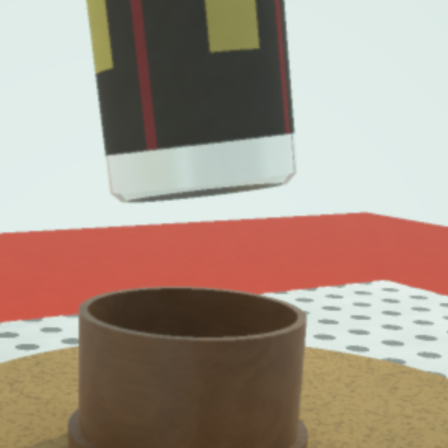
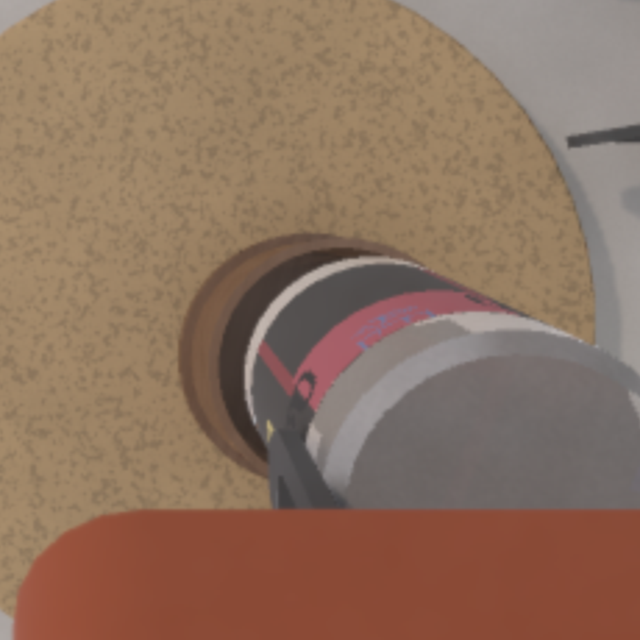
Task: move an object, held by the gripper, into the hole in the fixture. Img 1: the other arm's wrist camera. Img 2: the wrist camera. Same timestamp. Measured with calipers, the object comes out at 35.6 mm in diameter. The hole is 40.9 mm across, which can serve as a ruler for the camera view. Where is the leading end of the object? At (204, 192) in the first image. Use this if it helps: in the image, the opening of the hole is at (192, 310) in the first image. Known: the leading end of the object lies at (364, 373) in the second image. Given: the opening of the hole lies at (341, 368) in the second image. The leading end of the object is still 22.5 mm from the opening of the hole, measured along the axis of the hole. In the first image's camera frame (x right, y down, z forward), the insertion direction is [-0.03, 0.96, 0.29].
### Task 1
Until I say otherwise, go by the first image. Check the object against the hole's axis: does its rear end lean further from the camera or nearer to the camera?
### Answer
Further

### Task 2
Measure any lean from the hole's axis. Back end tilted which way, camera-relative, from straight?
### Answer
Away from the camera.

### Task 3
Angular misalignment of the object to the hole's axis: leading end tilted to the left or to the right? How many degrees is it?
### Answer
Right, 8 degrees

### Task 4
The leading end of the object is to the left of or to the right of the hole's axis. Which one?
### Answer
Right

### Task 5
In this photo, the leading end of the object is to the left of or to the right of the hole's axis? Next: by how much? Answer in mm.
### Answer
Right, 1.2 mm

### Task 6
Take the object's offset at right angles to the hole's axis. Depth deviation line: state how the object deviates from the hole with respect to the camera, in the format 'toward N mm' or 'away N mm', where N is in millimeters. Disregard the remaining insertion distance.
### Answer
away 2.0 mm
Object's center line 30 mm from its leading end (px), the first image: (187, 26)
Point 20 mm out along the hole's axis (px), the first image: (196, 206)
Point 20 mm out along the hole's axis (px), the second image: (375, 377)
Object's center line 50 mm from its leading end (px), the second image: (479, 481)
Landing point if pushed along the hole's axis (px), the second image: (327, 363)
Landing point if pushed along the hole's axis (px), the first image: (198, 308)

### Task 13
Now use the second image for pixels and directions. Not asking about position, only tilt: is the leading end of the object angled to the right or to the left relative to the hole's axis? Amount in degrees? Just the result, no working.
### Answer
Right, 2 degrees
